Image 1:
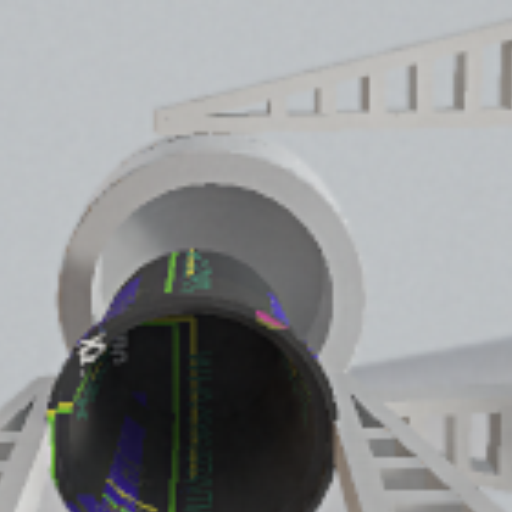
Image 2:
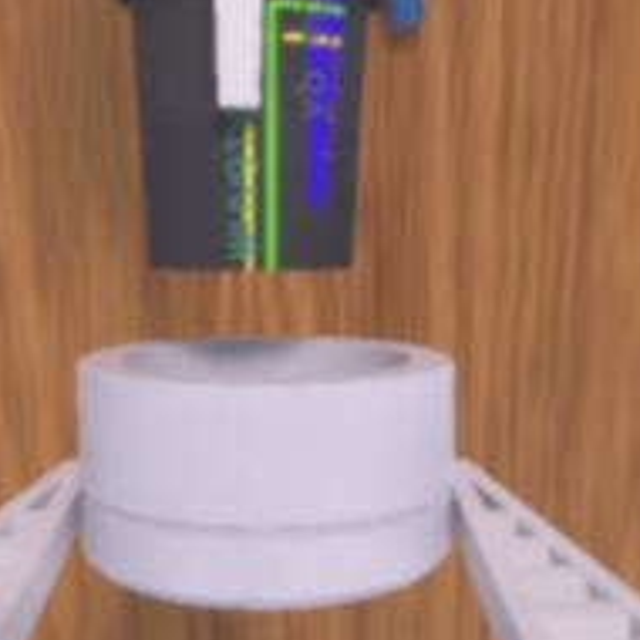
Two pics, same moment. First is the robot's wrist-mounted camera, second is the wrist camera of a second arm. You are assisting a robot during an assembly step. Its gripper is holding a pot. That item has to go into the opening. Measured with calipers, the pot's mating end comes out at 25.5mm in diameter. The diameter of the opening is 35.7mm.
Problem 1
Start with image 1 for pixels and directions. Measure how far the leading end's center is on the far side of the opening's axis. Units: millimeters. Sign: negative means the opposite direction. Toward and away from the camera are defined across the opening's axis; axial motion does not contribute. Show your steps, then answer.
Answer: Image 1: leading end at (195,339), opening at (212,302)
Image 2: leading end at (250,266), opening at (266,356)
Let g be the gap along the axis, d the offset away from image 1's camera, and s the offset to the right in image 1
s ≈ -2.3 mm
In image 1 it looks 5.0 mm out along the axis: 0.28 g + 0.96 d + 0.02 s = 5.0
In image 2 it looks 11.3 mm out along the axis: 0.99 g + 0.01 d - 0.13 s = 11.3
Solving: g = 11.1 mm, d = 2.0 mm
So: +2.0
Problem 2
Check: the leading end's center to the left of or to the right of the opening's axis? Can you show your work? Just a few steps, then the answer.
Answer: Leading end at (195,339), opening at (212,302)
Gap along the axis ≈ 11.0 mm
Pushed straight in, it lands at (196,315)
Its miss has a component of 15.4 px left
Scale that way ≈ 6.79 px/mm
Offset = 15.4 / 6.79 = 2.3 mm
So: Left
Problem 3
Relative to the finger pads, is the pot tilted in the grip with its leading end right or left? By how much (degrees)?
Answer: 0°
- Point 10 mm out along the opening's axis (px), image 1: (212,323)
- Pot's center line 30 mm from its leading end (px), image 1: (192,424)
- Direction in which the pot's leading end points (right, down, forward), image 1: [0.01, -0.18, 0.98]
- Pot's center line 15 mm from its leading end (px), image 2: (250,145)
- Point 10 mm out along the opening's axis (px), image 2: (266,275)
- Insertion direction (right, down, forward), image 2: [0.00, 1.00, 0.08]
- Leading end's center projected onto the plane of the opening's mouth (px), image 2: (251,354)
